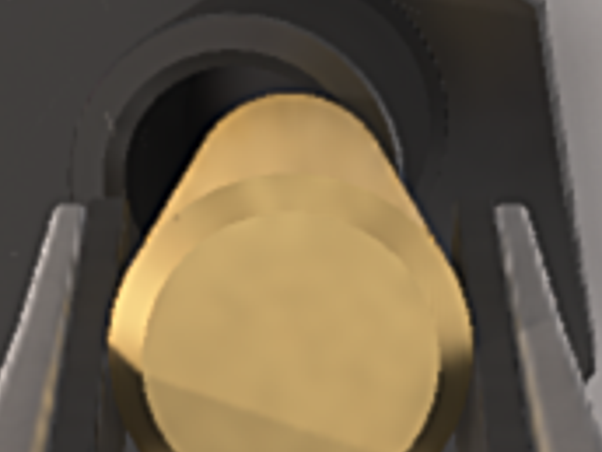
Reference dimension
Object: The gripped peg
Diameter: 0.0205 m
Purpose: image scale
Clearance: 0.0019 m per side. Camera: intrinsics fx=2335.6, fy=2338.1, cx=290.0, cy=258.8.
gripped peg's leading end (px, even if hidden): (290, 193)
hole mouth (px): (234, 183)
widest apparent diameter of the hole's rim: 232 px
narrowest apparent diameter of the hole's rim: 223 px
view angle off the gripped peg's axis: 5 degrees
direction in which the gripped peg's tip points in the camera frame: [0.00, -0.11, 0.99]
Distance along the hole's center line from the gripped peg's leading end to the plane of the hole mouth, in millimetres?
Hard to tell when looking along the axis: probably 0 to 8 mm. A look from the side would help.
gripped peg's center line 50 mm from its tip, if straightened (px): (211, 307)
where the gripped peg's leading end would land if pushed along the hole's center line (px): (294, 187)
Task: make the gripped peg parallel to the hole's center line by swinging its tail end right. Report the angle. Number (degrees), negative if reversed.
-7
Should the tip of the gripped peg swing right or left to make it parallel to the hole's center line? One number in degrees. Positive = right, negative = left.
+7
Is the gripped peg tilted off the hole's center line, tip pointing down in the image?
yes
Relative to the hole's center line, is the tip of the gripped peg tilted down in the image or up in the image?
down
